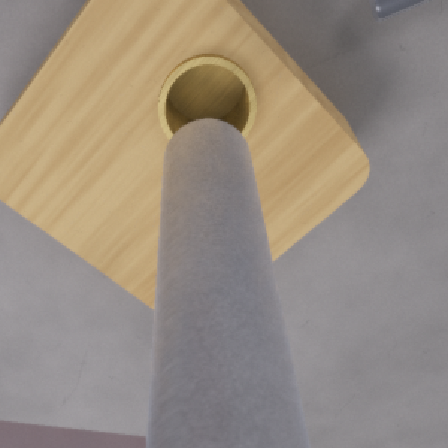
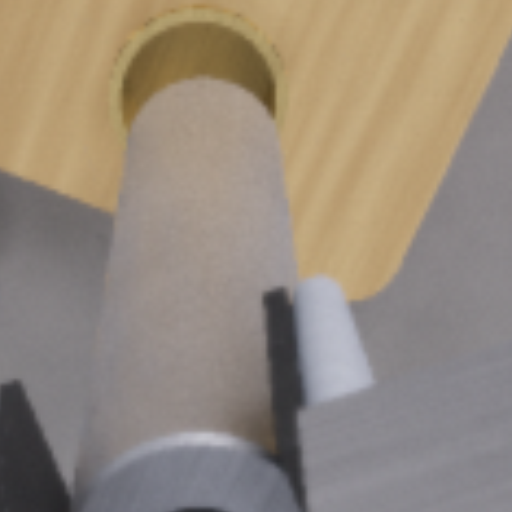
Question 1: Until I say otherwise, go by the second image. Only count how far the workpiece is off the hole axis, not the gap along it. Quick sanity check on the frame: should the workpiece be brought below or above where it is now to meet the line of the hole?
Below
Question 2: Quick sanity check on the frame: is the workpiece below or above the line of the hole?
Above
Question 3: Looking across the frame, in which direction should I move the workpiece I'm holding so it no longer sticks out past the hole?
To the left.
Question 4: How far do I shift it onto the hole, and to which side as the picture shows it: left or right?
0.8 mm to the left
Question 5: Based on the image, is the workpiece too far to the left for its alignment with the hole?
No
